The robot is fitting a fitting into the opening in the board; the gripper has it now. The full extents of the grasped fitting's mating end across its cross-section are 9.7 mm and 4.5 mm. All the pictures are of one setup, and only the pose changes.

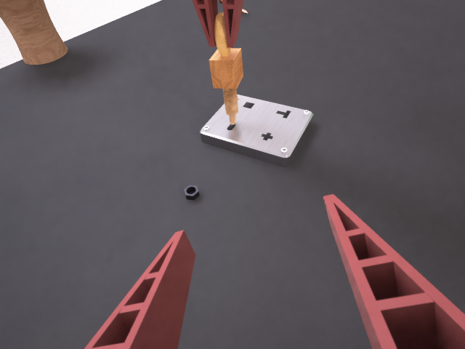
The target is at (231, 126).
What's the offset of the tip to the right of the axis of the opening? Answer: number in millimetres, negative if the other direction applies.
2.1
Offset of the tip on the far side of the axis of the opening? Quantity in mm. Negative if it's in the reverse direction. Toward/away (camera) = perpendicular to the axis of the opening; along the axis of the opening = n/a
3.3

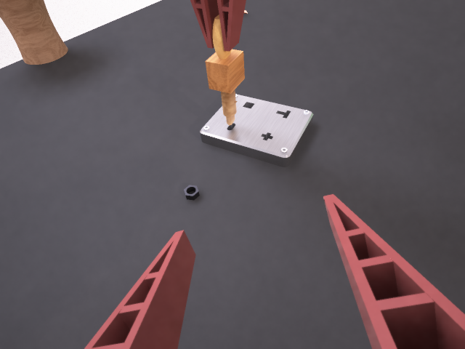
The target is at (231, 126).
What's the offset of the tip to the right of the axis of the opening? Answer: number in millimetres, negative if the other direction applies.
0.0
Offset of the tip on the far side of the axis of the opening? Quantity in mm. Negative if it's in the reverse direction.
0.0

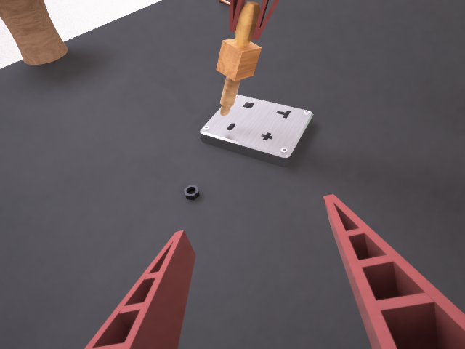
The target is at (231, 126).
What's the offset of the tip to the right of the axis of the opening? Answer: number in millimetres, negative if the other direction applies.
-4.7
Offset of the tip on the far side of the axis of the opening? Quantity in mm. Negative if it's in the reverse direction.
1.4

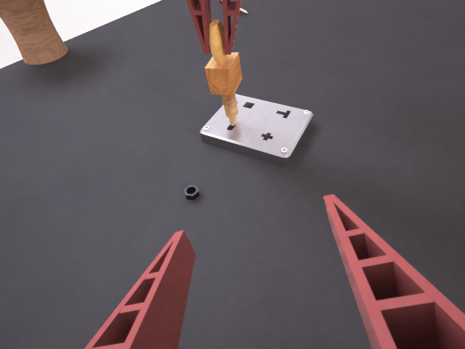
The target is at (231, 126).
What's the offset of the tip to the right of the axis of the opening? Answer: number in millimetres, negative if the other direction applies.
2.4
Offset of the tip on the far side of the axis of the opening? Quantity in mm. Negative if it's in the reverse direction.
4.1

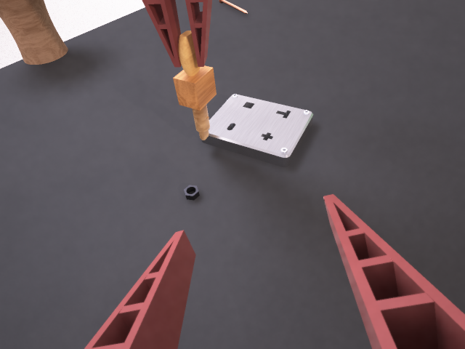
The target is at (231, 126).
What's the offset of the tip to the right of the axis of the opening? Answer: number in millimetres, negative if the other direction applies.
-22.6
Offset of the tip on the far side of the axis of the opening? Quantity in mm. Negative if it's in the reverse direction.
-9.6

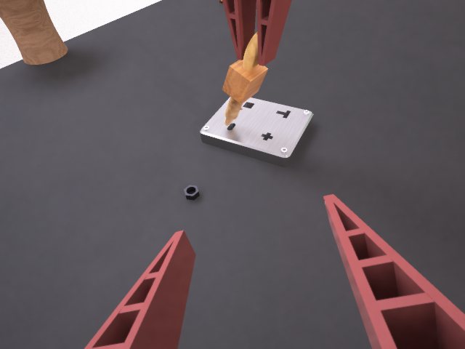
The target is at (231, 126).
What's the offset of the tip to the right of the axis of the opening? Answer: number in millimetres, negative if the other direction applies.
-2.3
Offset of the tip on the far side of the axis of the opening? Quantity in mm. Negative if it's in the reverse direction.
0.6

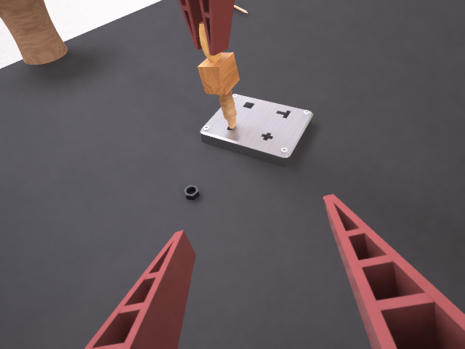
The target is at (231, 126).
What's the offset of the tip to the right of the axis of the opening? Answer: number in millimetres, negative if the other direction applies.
1.7
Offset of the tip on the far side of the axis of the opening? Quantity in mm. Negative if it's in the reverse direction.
-0.8

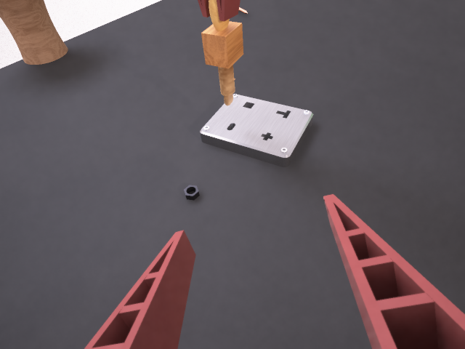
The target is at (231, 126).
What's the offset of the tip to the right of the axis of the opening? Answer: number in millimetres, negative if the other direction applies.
0.0
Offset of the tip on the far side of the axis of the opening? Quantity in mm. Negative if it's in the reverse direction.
0.0
